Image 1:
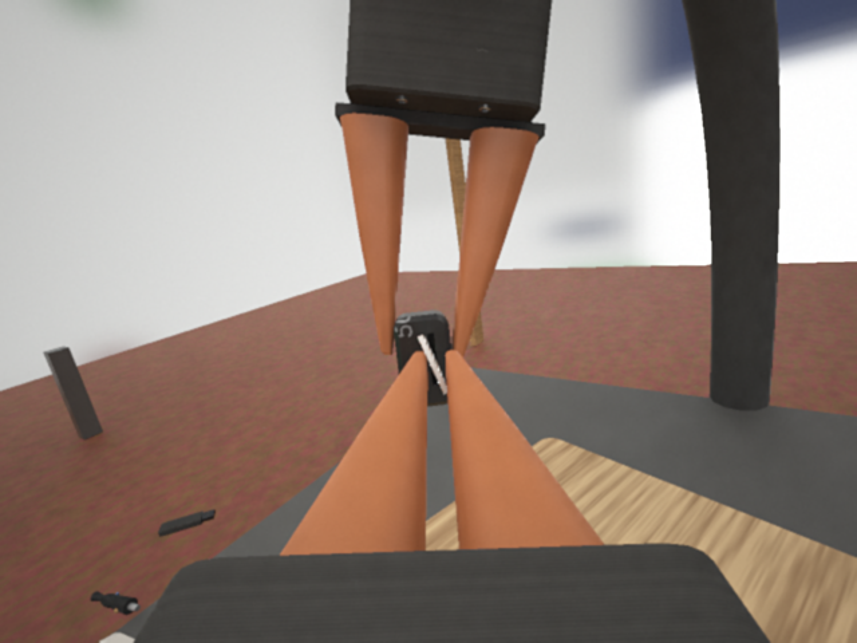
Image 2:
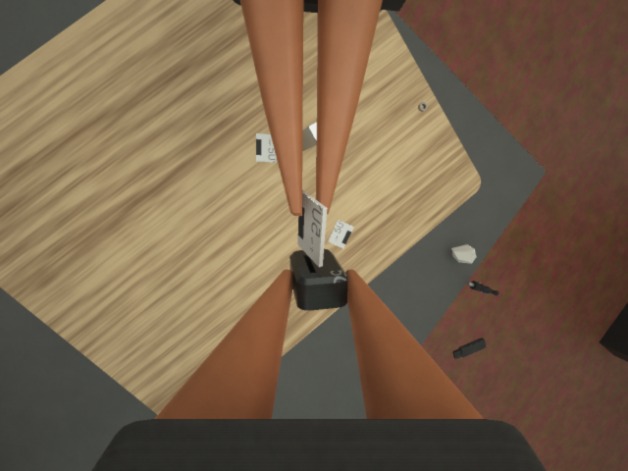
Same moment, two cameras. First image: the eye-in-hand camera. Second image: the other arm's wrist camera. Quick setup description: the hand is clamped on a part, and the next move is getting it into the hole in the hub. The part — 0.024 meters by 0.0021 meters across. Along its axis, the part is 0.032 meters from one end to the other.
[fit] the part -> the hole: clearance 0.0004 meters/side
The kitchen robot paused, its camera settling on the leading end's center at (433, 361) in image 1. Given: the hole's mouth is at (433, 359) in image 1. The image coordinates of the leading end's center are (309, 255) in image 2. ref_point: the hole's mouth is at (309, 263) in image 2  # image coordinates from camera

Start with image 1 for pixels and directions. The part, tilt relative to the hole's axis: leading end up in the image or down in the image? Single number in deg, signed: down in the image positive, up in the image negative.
12

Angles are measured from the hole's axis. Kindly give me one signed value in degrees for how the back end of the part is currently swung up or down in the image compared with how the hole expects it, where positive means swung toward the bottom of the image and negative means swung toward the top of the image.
-12°

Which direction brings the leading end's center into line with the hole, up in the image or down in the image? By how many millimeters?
0.4 mm down

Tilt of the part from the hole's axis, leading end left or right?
Right

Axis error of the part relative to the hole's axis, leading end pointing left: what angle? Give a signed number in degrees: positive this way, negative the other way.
-3

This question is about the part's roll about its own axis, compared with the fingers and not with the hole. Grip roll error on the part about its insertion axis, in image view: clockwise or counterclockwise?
counterclockwise

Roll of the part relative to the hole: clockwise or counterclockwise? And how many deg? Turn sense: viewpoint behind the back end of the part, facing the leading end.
19° counterclockwise

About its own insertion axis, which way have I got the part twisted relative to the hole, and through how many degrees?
Counterclockwise, through 19 degrees.
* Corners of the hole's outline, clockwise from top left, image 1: (427, 333), (433, 333), (439, 385), (433, 385)
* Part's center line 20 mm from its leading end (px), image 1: (433, 363)
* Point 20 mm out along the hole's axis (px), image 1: (435, 371)
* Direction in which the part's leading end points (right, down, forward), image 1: [0.00, 0.05, 1.00]
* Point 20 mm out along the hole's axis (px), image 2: (308, 227)
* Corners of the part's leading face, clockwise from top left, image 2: (297, 244), (301, 244), (322, 266), (318, 267)
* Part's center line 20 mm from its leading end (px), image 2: (311, 221)
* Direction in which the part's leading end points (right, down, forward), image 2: [-0.06, 0.87, 0.49]
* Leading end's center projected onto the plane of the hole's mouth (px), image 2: (309, 263)
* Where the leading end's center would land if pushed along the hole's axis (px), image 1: (433, 358)

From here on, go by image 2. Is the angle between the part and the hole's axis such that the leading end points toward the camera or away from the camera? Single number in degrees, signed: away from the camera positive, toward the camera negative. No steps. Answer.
11

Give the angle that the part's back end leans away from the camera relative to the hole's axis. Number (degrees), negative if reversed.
-11
